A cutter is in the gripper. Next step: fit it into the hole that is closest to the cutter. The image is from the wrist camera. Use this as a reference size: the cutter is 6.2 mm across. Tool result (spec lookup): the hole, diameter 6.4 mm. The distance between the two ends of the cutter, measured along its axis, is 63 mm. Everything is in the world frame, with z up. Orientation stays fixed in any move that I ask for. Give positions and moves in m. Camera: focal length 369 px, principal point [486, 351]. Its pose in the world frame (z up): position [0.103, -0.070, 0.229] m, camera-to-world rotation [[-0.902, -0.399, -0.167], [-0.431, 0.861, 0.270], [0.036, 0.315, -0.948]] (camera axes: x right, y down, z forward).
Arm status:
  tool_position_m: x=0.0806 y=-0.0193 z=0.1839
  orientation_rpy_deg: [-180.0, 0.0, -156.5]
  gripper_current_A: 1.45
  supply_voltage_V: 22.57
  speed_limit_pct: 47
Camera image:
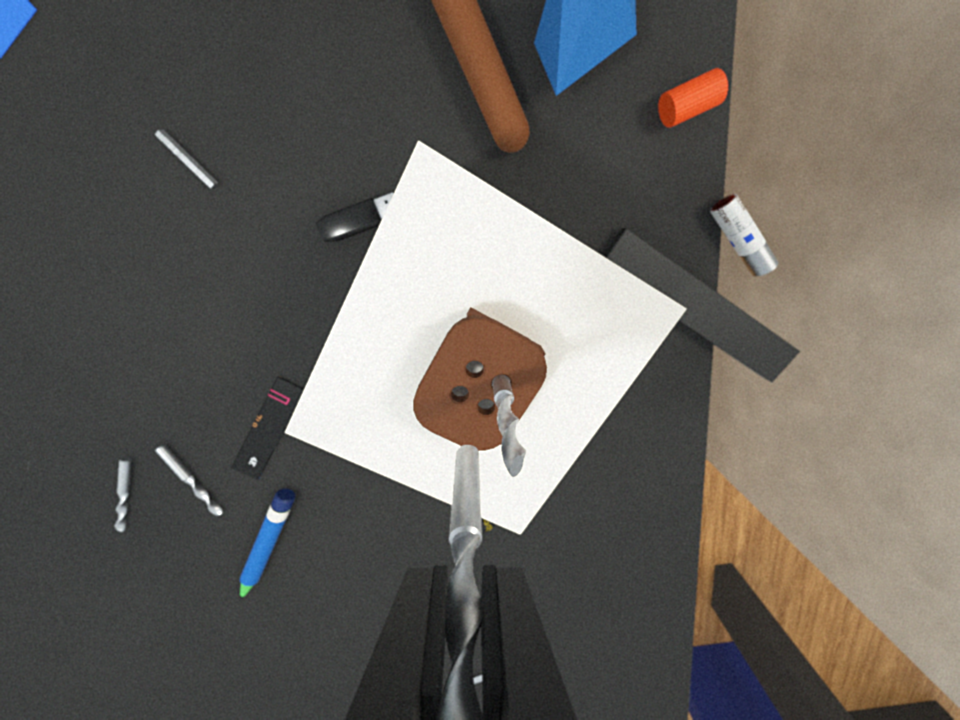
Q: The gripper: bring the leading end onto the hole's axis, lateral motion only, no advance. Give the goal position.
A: x=0.0834 y=-0.0180 z=0.1839
